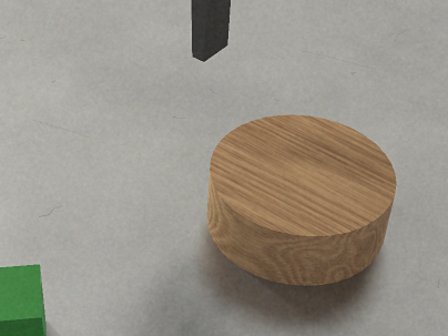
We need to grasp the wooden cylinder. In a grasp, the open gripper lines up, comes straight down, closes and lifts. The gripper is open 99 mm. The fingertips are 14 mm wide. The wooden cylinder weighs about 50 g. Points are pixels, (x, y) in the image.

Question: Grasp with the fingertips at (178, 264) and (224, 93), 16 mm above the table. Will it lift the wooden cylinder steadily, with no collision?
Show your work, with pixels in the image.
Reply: Way in: clear.
The fingers overlap it by 8 mm from their tips.
They only catch its edge, so the first finger pushes it aside.
Answer: No
